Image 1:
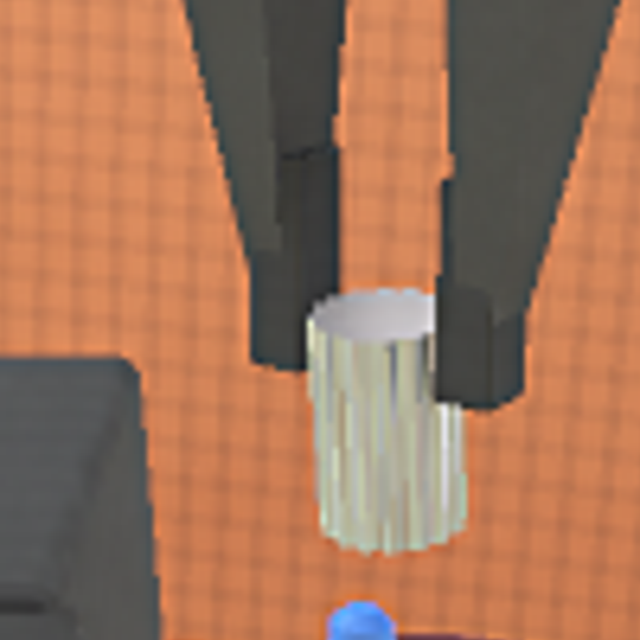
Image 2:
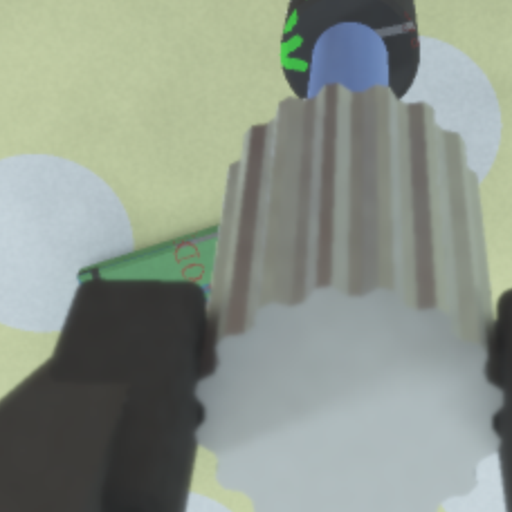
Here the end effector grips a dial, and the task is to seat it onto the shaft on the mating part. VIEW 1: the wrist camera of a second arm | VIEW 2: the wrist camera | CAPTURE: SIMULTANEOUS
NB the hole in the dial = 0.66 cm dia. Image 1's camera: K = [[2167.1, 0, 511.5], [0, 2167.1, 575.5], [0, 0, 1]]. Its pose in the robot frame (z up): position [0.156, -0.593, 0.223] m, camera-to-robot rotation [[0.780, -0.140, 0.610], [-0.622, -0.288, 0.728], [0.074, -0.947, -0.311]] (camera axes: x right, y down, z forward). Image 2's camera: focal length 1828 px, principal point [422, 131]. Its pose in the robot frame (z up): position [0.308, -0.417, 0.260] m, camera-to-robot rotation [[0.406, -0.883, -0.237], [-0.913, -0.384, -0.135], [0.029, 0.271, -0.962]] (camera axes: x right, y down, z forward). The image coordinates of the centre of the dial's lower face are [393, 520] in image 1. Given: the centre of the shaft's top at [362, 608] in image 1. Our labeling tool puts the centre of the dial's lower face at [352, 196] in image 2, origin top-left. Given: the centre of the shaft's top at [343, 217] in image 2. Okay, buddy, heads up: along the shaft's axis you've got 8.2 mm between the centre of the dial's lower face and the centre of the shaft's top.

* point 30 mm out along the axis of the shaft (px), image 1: [378, 306]
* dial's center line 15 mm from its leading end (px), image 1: [387, 378]
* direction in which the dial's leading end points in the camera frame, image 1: [0.02, 0.88, 0.47]
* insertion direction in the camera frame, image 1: [-0.07, 0.95, 0.31]
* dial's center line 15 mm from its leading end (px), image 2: [350, 341]
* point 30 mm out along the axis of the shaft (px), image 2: [335, 423]
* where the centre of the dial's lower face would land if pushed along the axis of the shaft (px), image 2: [353, 155]
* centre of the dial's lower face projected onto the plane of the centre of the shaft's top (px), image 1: [388, 599]
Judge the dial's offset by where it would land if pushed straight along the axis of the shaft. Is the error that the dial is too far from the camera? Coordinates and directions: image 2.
No
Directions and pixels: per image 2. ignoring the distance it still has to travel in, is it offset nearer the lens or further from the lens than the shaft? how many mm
nearer the lens, 4.1 mm
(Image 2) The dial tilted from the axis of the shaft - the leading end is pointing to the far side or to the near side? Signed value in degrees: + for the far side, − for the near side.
-11
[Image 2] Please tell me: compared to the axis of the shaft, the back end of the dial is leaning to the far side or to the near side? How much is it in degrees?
far side, 11°
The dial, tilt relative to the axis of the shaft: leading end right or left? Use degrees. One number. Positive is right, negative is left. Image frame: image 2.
0
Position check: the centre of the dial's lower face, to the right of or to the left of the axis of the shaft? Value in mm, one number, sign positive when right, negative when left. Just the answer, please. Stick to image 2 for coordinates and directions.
0.5
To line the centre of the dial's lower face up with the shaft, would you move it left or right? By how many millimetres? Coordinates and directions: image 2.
left, 0.5 mm
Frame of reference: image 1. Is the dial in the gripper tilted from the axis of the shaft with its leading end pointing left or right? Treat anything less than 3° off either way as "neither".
right
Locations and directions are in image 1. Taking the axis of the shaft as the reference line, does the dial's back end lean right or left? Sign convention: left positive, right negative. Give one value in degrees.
5
